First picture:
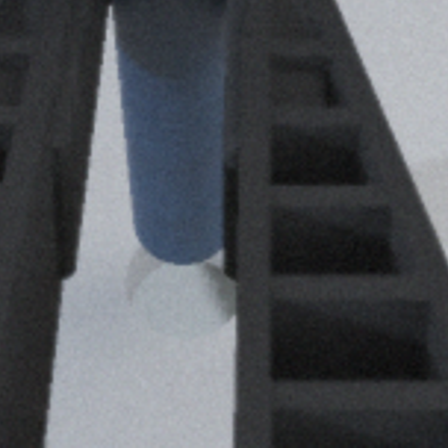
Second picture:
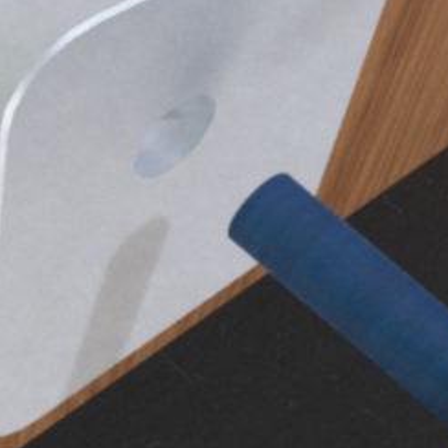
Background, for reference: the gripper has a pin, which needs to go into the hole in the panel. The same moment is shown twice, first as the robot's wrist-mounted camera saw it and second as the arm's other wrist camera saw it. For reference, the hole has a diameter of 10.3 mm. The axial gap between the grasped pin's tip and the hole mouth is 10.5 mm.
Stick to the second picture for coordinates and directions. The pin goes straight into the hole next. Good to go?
Yes. It's lined up and straight, so slide it straight in.
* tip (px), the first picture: (184, 217)
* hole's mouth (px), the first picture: (186, 281)
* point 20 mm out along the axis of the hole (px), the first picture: (179, 168)
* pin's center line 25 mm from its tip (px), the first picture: (174, 49)
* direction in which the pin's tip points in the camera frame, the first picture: [0.00, 0.66, 0.75]
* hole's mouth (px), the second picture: (175, 136)
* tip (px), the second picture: (258, 206)
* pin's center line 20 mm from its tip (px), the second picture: (416, 339)
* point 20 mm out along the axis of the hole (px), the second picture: (329, 270)
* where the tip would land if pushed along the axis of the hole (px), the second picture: (179, 136)
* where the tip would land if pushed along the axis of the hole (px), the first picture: (187, 274)
